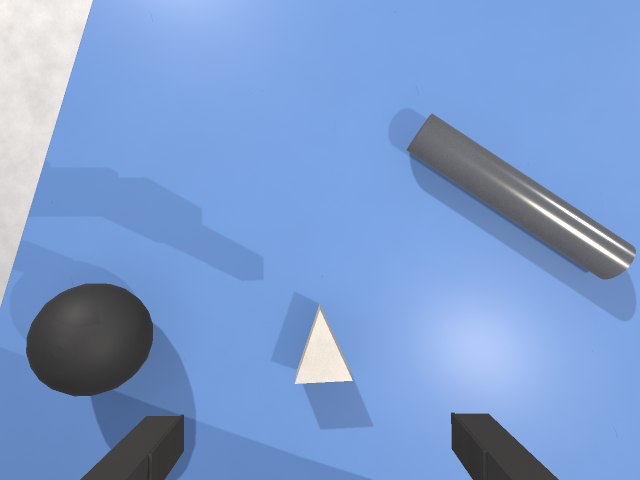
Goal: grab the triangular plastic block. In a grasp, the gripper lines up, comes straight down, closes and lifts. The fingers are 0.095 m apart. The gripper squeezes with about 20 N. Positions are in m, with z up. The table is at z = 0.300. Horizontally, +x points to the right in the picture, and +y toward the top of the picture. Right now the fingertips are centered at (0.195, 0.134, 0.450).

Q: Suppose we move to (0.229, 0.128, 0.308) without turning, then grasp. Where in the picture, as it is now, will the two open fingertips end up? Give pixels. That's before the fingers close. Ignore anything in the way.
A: (299, 349) and (431, 348)

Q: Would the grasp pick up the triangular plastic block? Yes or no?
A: Yes

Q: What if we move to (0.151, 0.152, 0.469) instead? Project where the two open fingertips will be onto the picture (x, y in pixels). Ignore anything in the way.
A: (23, 399) and (331, 397)

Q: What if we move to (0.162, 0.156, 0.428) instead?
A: (124, 354) and (353, 352)

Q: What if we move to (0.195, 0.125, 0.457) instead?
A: (177, 466) and (457, 464)

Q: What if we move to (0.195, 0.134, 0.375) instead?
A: (230, 369) and (404, 367)

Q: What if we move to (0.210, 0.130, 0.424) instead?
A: (242, 414) and (467, 412)

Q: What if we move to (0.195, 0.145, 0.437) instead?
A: (196, 386) and (439, 385)
